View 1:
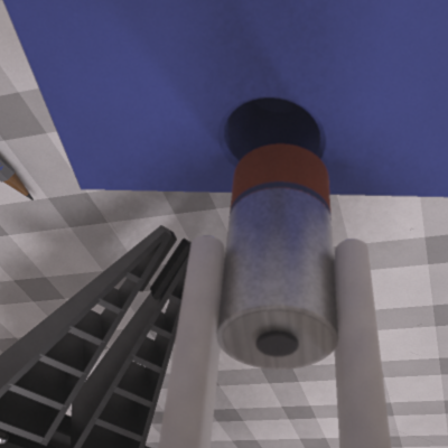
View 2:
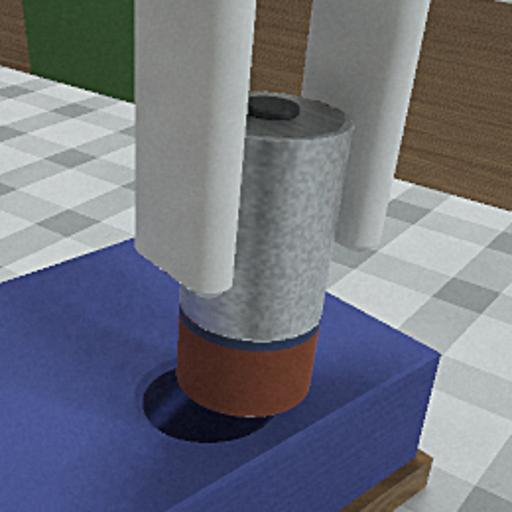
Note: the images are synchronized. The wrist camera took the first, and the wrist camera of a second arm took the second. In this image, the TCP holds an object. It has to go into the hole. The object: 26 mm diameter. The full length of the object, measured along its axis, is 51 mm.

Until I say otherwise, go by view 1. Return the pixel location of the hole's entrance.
(271, 141)
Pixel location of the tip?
(281, 179)
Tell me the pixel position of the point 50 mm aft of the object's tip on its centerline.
(277, 341)
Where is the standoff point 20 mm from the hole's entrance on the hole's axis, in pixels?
(264, 192)
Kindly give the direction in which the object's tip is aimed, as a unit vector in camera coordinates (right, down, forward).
[0.02, -0.72, 0.69]
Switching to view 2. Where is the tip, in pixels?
(243, 377)
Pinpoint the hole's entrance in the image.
(207, 395)
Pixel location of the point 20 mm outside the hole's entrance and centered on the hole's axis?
(208, 311)
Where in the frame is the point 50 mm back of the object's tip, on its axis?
(270, 112)
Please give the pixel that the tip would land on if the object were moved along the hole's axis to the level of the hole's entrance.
(241, 407)
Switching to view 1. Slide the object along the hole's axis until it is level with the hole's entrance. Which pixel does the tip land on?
(283, 161)
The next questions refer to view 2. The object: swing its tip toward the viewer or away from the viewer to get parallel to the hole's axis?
away
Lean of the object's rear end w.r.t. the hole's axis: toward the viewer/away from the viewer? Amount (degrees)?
away, 2 deg
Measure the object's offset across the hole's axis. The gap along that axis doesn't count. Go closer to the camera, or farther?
Farther.
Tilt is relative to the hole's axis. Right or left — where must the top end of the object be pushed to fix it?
It must be pushed to the left.
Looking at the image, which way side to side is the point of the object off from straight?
Left
